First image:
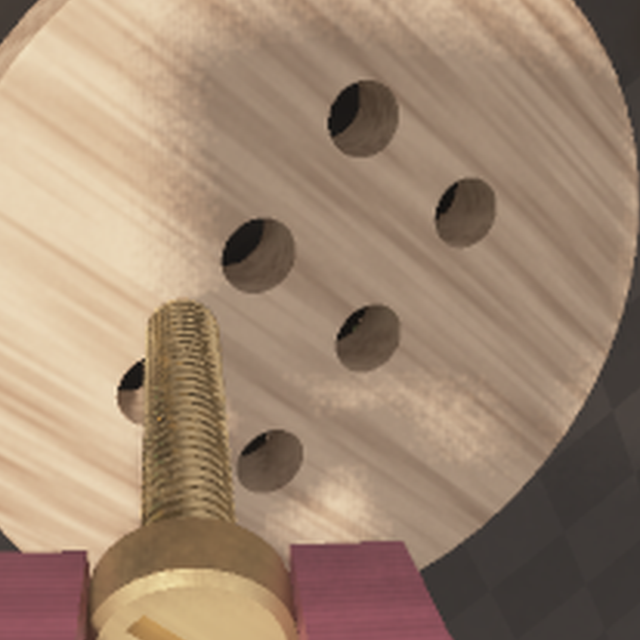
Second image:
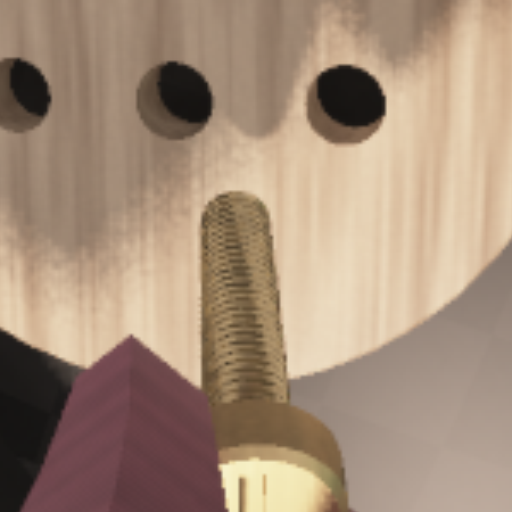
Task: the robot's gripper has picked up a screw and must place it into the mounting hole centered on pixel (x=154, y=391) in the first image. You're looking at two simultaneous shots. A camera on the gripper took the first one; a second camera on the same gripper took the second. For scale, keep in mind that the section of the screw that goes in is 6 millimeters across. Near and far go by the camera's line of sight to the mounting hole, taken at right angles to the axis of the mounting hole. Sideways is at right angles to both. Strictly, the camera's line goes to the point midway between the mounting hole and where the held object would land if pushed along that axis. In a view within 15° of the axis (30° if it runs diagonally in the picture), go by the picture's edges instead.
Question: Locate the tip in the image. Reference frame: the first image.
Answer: (182, 329)
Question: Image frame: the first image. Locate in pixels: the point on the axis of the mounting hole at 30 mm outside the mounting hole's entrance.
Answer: (282, 577)
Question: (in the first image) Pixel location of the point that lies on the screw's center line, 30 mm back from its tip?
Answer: (189, 572)
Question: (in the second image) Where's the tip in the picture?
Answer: (235, 220)
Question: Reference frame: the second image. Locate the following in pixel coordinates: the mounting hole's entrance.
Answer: (345, 105)
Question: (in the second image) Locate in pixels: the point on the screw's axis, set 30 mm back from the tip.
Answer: (248, 449)
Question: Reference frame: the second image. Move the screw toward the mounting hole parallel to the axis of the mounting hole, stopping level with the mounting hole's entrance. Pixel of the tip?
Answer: (259, 186)
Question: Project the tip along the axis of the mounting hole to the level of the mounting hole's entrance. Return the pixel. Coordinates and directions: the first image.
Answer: (142, 282)
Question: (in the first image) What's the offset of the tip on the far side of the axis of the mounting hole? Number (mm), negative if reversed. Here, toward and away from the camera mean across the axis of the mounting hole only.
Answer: -10
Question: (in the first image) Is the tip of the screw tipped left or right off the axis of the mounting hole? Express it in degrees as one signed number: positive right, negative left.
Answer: +17
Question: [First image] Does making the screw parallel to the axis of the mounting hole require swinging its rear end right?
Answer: yes
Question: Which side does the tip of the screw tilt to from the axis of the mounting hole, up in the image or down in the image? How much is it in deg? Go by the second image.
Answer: up, 12 degrees
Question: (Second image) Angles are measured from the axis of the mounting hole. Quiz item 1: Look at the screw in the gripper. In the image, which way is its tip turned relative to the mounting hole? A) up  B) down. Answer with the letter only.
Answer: A
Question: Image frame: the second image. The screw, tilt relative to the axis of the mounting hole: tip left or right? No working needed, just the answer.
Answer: left
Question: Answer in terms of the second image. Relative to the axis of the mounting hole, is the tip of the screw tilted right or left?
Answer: left
